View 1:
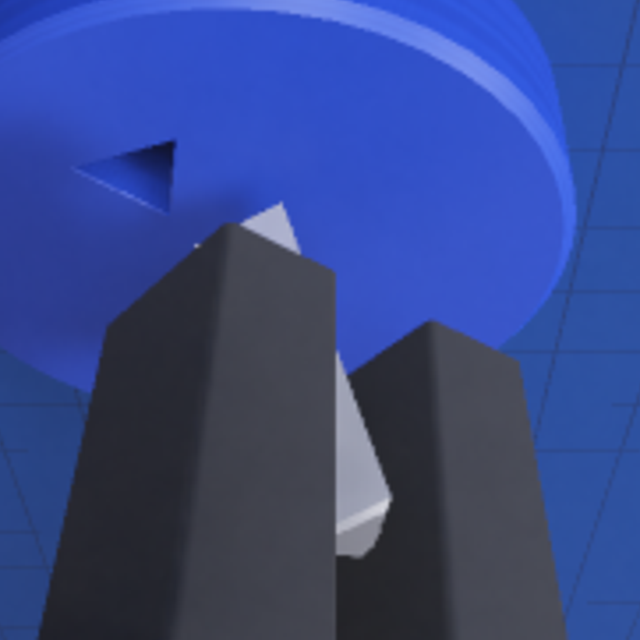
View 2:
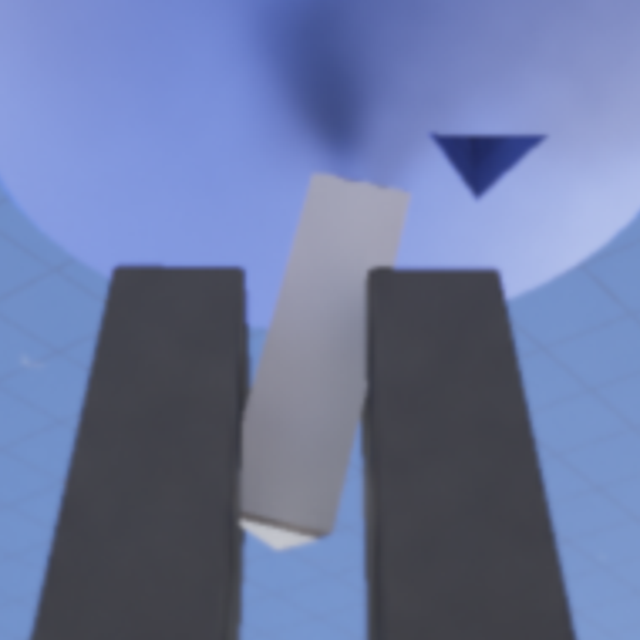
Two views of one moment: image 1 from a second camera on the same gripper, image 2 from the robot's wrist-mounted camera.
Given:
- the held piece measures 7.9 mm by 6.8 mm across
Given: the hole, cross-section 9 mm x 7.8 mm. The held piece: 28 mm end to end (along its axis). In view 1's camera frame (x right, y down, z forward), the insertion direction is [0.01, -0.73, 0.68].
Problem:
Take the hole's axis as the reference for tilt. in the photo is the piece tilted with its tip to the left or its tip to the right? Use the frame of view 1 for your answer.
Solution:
left

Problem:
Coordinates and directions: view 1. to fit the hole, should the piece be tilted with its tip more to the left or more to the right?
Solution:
right

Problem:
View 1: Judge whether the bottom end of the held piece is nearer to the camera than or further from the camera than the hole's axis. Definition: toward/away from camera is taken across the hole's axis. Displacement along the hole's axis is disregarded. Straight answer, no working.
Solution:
further
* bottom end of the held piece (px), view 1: [248, 235]
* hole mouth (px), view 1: [138, 175]
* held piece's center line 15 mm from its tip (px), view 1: [299, 386]
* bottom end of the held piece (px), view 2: [362, 192]
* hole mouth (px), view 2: [484, 158]
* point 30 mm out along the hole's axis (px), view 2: [527, 509]
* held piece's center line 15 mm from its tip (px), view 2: [318, 365]
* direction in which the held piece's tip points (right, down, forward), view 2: [0.24, -0.82, 0.52]
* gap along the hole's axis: 2.3 mm
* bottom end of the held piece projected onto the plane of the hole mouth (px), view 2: [361, 171]
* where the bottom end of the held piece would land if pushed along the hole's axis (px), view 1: [249, 213]
